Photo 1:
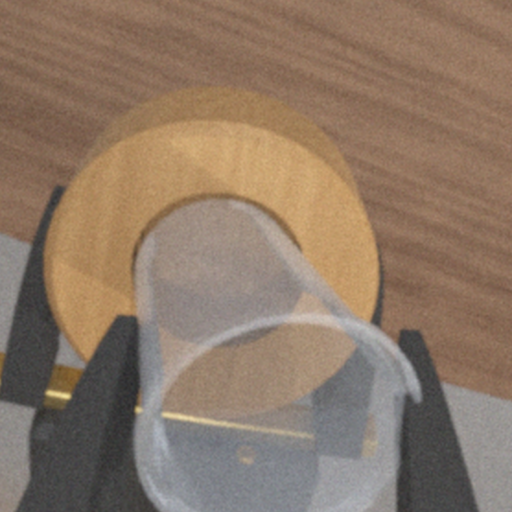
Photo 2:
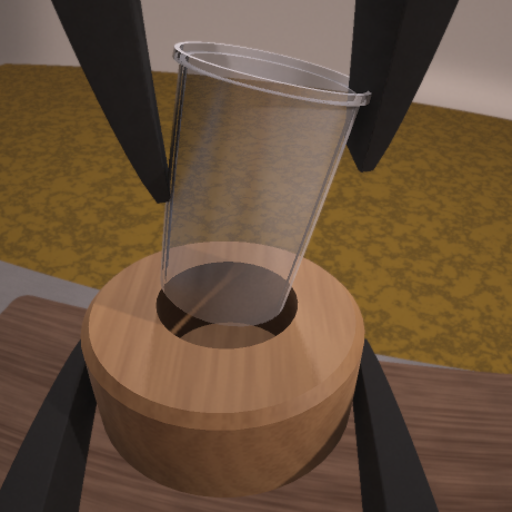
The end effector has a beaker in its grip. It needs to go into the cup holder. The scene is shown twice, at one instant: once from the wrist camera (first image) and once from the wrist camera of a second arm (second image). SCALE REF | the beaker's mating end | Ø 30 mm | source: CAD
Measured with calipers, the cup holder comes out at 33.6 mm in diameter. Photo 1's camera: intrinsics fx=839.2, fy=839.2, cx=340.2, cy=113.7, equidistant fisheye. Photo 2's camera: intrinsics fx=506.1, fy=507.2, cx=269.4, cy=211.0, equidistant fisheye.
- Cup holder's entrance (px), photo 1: (217, 273)
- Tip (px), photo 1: (214, 273)
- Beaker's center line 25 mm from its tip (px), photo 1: (241, 341)
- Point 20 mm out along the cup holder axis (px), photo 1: (214, 326)
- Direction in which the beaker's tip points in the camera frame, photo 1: [-0.31, -0.27, 0.91]
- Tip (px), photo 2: (223, 285)
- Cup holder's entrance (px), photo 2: (226, 300)
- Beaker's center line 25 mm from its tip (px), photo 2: (245, 189)
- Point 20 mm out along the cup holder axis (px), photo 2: (225, 226)
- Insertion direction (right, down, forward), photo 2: [-0.03, 0.89, 0.46]
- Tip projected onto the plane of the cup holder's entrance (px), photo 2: (223, 296)
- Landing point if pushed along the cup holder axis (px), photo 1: (215, 266)

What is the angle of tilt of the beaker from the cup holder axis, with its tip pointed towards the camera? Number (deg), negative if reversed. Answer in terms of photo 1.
-1.4

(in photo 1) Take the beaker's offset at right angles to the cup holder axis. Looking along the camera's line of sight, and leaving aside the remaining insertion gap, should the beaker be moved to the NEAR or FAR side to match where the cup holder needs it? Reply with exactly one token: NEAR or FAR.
FAR

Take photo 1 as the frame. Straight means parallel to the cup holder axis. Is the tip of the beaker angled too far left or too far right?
Too far left

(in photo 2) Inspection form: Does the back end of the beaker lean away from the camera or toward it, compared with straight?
The back end leans 1.9° away from the camera.

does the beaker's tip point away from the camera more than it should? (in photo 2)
no
